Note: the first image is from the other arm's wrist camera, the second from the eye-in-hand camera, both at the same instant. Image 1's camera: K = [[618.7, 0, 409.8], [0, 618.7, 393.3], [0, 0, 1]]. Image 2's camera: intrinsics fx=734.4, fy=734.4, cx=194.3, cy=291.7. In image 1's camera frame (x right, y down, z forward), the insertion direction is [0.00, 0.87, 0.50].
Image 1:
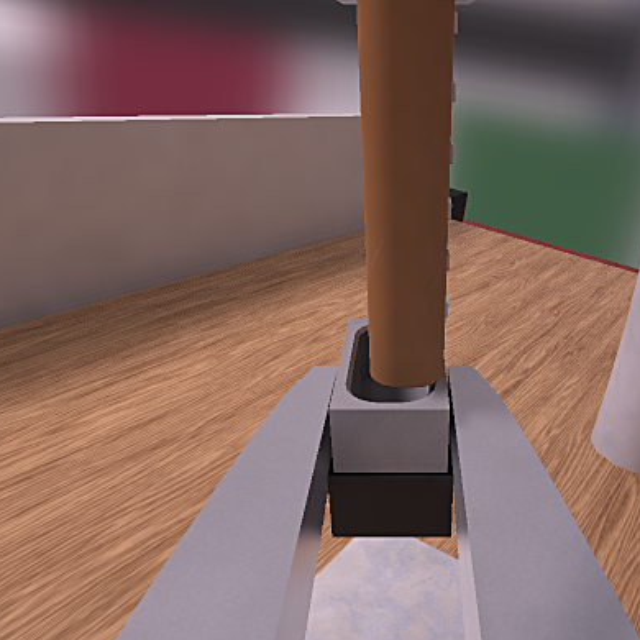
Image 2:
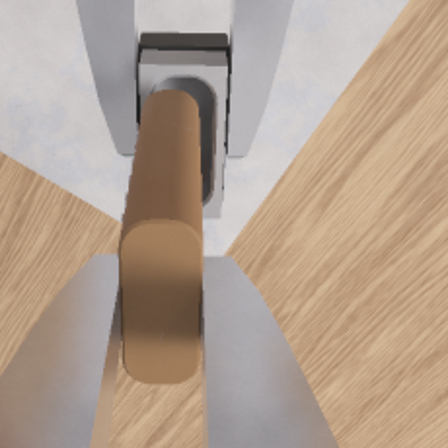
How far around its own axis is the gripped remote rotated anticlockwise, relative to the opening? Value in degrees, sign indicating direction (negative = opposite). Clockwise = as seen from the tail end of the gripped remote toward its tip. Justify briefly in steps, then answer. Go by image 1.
Across its tip, its midline runs from (375, 348) to (438, 348)
Matched to the opening, that would run from (375, 348) to (438, 348)
So it's rolled about 0°
Answer: 0

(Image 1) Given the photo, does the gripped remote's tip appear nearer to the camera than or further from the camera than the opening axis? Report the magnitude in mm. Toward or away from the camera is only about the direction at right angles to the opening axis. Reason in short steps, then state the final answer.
Image 1: tip at (407, 348), opening at (392, 357)
Image 2: tip at (170, 154), opening at (182, 146)
Let g be the gap along the axis, d the offset away from image 1's camera, and s the offset to the right in image 1
s ≈ 4.1 mm
In image 1 it looks 2.3 mm out along the axis: 0.9 g + 0.44 d - 0.01 s = 2.3
In image 2 it looks 2.9 mm out along the axis: 0.35 g + 0.93 d + 0.03 s = 2.9
Solving: g = 1.4 mm, d = 2.5 mm
Answer: 2.5 mm further

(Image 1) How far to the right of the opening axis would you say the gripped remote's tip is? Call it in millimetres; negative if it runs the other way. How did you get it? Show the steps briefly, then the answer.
Tip at (407, 348), opening at (392, 357)
Gap along the axis ≈ 1.3 mm
Pushed straight in, it lands at (407, 353)
Its miss has a component of 14.9 px to the right
Scale that way ≈ 3.62 px/mm
Offset = 14.9 / 3.62 = 4.1 mm
Answer: +4.1

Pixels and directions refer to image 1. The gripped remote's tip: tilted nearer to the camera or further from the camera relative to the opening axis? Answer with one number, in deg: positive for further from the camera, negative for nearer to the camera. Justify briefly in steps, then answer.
If it were straight, the gripped remote would be seen about 64° from end-on
It's seen about 64° from end-on
Its tail end leans 64 - 64 = 0°
Answer: 0

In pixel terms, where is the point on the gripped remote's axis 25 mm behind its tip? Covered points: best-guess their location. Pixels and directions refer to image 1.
(406, 261)

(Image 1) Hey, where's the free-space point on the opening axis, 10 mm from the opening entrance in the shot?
(391, 323)

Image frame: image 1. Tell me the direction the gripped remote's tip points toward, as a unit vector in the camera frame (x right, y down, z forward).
[0.00, 0.86, 0.50]

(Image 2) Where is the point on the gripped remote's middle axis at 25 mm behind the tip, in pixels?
(168, 184)

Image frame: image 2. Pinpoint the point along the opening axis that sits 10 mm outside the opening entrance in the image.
(182, 157)

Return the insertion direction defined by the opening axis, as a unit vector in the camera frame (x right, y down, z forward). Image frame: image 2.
[-0.01, -0.53, 0.85]

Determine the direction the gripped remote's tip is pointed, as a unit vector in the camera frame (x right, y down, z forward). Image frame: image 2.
[-0.01, -0.52, 0.85]

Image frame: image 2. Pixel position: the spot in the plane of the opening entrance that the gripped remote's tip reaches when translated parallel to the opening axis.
(170, 153)

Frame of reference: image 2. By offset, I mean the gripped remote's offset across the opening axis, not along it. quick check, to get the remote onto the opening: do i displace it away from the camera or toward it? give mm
toward the camera, 2.7 mm

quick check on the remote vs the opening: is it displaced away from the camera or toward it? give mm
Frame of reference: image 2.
away from the camera, 2.7 mm
